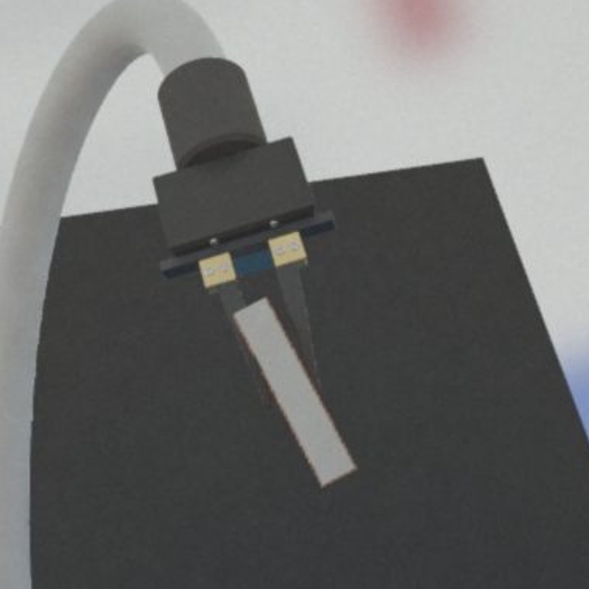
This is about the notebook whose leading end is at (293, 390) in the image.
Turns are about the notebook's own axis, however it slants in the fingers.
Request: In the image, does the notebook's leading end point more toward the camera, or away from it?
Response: Toward
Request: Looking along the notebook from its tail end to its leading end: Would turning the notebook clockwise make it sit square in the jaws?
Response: No
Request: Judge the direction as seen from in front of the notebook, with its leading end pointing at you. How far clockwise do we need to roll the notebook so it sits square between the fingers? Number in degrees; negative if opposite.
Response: 11
